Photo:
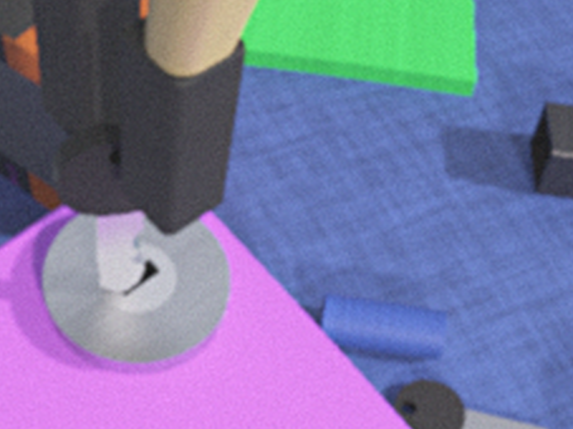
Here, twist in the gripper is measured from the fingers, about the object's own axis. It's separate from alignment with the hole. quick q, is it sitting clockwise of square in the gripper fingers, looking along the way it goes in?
yes

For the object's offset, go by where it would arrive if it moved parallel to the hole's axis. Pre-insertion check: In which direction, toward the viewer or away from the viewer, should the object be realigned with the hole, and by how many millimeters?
Away from the viewer, 2.0 mm

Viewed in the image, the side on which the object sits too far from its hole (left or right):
Left

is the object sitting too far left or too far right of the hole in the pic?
too far left

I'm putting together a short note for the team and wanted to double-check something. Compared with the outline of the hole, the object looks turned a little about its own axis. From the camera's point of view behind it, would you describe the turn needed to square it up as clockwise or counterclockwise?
Counterclockwise

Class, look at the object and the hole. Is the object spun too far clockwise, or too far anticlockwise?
clockwise
